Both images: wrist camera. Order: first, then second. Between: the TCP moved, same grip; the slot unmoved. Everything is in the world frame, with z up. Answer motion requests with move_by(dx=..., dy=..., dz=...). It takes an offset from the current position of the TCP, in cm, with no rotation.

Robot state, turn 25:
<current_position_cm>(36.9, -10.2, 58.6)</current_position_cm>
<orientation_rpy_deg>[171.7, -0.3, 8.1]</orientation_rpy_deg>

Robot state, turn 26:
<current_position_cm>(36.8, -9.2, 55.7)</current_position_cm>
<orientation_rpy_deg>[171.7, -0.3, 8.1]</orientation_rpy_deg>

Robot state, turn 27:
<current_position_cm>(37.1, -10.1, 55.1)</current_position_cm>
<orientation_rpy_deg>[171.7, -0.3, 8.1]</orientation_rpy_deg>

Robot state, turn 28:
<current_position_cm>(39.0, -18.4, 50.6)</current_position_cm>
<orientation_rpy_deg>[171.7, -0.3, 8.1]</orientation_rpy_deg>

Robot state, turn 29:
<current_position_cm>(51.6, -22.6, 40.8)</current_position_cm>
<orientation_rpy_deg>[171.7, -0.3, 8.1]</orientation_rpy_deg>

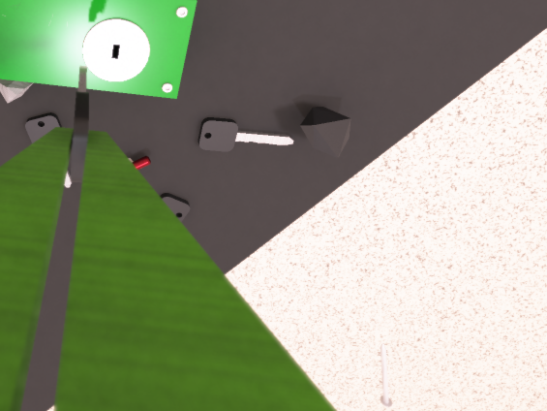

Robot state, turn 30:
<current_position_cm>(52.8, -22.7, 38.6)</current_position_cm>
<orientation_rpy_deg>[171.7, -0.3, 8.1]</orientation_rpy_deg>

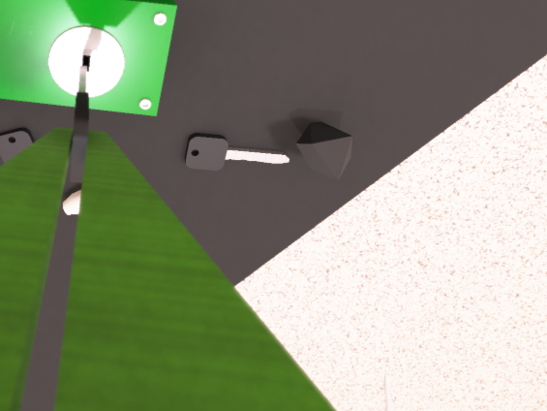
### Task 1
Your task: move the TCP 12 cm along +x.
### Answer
move_by(dx=12.0, dy=0.0, dz=0.0)
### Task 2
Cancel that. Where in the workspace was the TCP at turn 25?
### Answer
(36.9, -10.2, 58.6)
